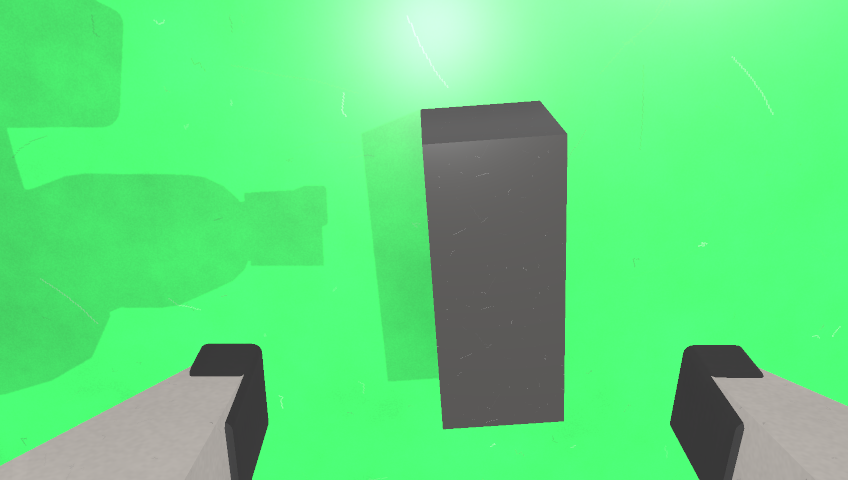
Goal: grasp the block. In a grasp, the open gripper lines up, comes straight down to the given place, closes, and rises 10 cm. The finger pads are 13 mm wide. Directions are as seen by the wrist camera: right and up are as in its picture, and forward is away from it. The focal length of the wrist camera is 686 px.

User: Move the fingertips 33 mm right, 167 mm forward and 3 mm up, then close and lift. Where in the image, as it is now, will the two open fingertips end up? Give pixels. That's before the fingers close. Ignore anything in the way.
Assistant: (442, 289) and (605, 290)

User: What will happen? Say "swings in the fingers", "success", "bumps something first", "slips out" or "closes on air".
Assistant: bumps something first
